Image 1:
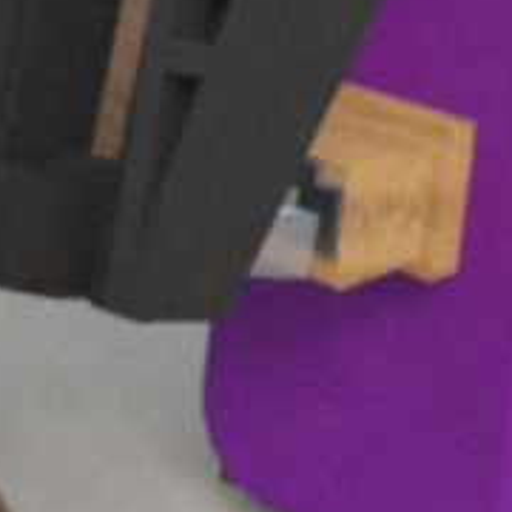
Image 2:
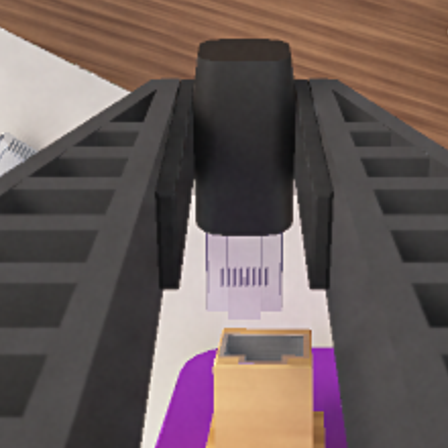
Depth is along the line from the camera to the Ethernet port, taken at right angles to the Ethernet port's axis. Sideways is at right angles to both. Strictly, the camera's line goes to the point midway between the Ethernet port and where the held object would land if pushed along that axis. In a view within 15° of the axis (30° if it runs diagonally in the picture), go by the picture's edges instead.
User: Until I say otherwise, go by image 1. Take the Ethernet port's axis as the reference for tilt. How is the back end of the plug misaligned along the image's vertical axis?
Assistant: Tilted up

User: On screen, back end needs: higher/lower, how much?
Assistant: Lower, 12°

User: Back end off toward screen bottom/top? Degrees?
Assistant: Toward screen top, 12°

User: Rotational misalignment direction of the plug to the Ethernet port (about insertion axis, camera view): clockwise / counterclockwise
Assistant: counterclockwise

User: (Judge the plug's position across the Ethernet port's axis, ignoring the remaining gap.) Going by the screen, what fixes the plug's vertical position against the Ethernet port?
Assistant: Bring it higher

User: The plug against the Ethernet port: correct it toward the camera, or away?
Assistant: away

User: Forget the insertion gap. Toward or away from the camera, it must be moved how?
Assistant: Away from the camera

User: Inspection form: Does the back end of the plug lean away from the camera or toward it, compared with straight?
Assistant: The back end leans 5° toward the camera.
